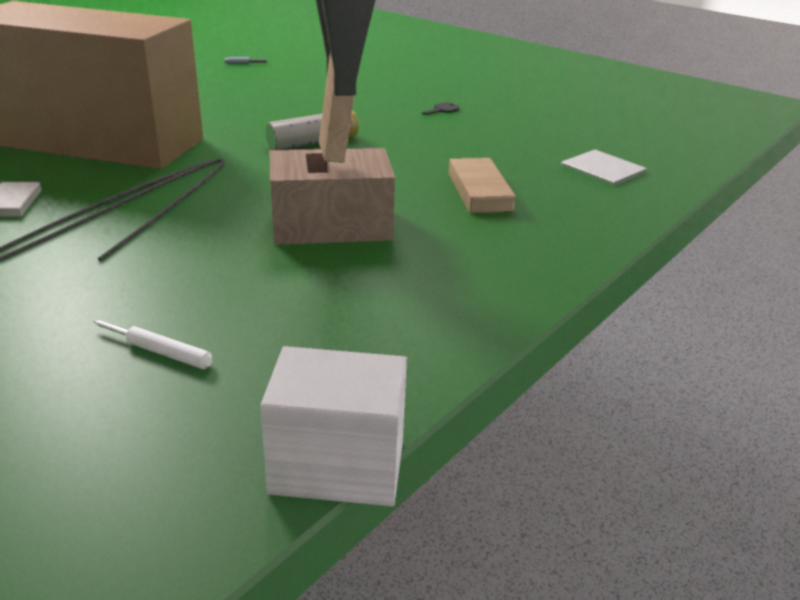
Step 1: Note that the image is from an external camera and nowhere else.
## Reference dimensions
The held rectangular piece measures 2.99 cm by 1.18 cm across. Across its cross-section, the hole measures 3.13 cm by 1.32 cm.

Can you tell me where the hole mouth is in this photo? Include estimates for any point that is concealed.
[317, 162]
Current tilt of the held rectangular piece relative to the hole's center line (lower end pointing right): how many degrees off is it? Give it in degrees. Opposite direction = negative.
-8
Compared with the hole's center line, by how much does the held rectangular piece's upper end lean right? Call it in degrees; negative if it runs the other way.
8
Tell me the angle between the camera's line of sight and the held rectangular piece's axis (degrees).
70°
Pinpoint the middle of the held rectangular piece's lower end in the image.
[331, 153]
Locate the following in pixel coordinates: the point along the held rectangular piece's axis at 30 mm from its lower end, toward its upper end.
[338, 102]
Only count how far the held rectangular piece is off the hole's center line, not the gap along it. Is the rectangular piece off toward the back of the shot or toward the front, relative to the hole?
Toward the front
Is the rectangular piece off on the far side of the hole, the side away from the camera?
No
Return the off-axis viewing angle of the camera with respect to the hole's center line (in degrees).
68°
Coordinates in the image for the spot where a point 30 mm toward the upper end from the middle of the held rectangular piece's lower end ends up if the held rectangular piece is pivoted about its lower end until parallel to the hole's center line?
[330, 102]
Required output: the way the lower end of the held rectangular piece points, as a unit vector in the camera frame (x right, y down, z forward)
[-0.17, 0.85, 0.50]
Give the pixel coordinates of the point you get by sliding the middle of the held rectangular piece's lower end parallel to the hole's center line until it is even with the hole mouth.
[331, 169]
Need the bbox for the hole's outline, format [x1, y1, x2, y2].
[305, 152, 330, 173]
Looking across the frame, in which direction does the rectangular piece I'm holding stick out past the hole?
To the right.
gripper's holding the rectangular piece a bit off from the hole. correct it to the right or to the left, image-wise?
to the left
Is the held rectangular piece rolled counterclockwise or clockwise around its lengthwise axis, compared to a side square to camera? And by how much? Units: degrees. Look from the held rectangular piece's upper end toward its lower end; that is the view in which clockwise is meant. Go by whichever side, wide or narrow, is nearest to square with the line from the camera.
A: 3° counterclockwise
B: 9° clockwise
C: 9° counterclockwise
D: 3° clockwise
C
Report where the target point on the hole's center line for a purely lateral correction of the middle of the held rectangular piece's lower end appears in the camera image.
[317, 146]
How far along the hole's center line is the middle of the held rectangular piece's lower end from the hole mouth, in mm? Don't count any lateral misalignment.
10.0 mm
